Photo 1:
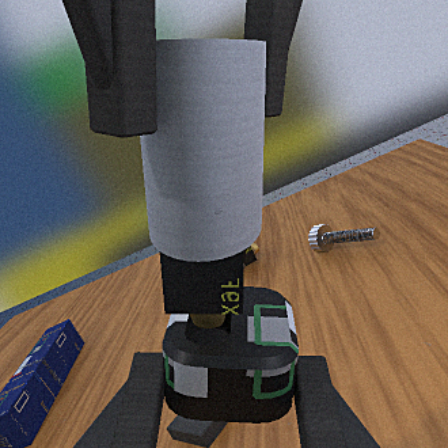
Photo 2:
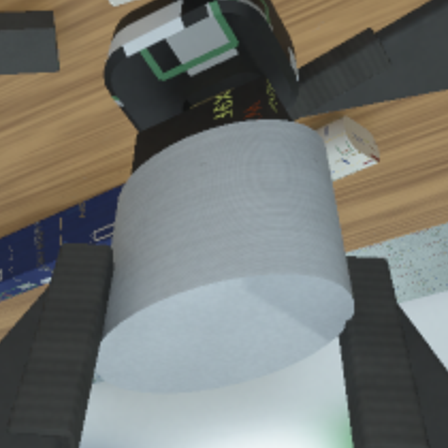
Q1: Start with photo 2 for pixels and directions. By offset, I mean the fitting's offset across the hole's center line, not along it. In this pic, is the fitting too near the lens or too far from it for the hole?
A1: Too far

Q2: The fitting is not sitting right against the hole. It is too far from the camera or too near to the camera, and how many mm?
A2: Too far from the camera, by 0.9 mm.

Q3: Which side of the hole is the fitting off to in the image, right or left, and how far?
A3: Left, 1.6 mm

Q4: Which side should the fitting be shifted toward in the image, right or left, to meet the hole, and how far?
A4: Right, 1.6 mm

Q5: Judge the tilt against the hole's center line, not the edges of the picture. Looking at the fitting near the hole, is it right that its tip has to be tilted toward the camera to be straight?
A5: No

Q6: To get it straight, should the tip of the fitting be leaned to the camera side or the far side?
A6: Lean it 2° to the far side.

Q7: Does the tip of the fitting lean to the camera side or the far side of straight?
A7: It leans to the camera side, by 2°.

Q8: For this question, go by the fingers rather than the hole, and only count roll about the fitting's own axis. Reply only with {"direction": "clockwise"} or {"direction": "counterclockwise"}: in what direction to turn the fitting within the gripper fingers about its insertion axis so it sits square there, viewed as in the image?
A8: {"direction": "clockwise"}
